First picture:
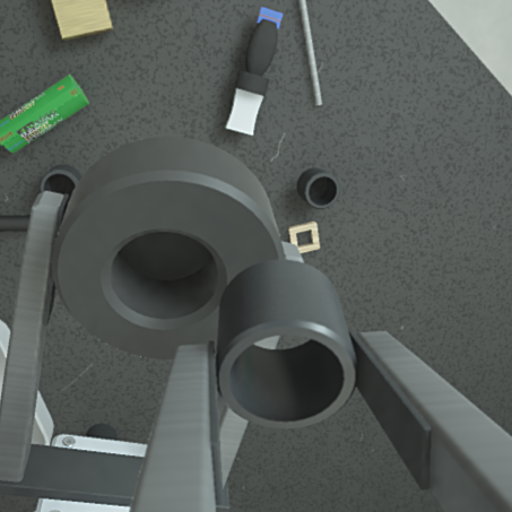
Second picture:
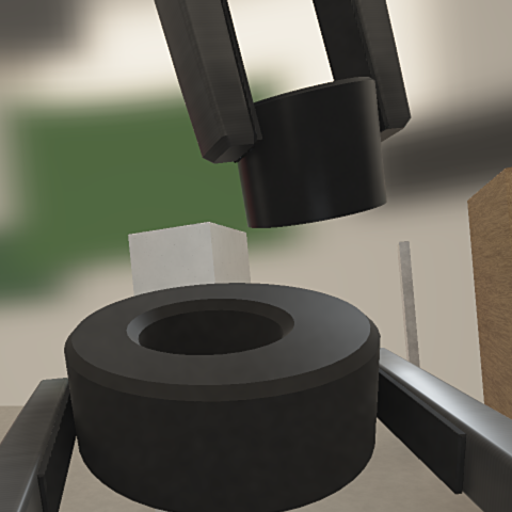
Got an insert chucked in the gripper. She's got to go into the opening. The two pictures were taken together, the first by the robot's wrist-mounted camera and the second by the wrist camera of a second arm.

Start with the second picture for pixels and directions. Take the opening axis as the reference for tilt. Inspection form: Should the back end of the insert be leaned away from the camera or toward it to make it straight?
The back end should be leaned 2° toward the camera.
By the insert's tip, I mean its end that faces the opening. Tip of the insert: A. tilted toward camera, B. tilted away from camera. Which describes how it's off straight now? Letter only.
A
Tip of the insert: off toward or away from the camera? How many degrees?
Toward, 2°
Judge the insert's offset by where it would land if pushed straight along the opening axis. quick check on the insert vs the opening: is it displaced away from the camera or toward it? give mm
away from the camera, 16 mm
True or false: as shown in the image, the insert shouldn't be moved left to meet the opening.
False
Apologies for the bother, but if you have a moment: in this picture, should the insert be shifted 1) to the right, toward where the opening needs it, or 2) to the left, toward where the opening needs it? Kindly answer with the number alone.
2
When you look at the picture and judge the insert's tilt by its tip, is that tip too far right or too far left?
The tip is too far right.
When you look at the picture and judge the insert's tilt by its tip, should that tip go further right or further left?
The tip should go further left.
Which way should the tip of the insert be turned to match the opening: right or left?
Left
